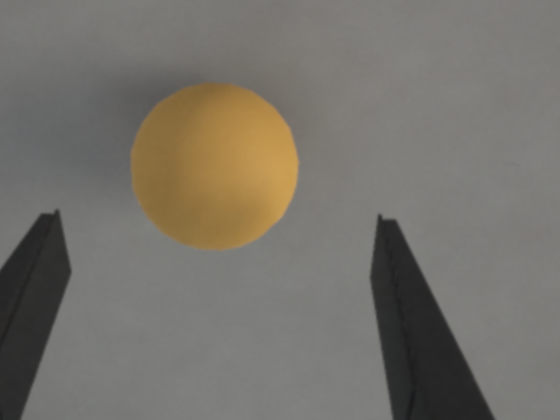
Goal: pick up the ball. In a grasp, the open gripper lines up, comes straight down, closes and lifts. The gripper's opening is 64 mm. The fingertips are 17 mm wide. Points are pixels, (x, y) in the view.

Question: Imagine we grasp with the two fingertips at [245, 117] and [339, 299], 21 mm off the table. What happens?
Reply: A finger hits the ball on the way in.
